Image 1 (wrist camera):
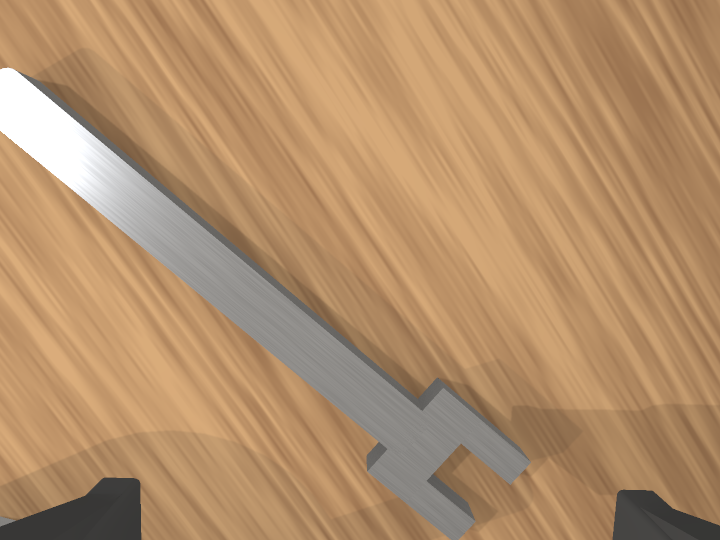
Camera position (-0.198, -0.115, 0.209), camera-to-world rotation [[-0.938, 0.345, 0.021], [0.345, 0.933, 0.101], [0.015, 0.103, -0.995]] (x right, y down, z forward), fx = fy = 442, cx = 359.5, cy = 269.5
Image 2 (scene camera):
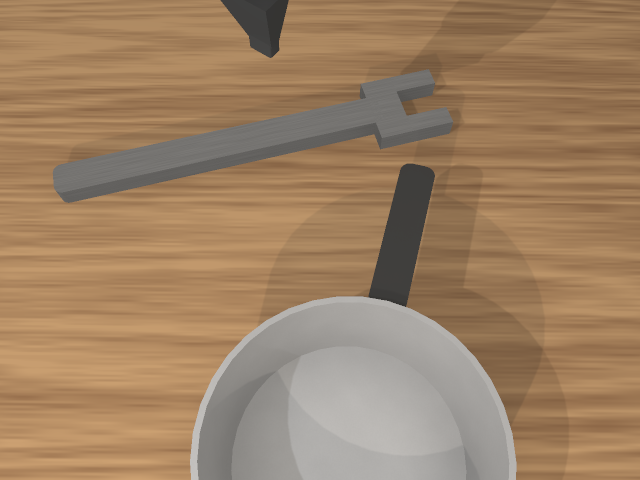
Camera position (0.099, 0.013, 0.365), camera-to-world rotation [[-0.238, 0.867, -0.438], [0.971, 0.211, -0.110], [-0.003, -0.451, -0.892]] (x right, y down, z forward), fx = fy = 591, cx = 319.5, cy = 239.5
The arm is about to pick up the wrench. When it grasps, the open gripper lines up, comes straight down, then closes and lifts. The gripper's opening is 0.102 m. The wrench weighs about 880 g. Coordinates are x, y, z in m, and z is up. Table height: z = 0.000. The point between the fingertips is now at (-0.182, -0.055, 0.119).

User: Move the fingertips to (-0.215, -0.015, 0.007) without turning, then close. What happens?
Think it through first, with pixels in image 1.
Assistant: Open fingertips: (351, 407) and (564, 413)
Their height above the table: 0.007 m
Way in: a finger hits the wrench at (350, 417).
Answer: A finger hits the wrench on the way in.

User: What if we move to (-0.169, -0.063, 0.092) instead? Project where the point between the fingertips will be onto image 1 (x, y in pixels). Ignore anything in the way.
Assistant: (318, 439)

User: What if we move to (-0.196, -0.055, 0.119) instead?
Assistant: (439, 494)

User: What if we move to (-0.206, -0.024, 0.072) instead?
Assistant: (473, 479)

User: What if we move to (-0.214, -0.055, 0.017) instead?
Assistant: (433, 341)
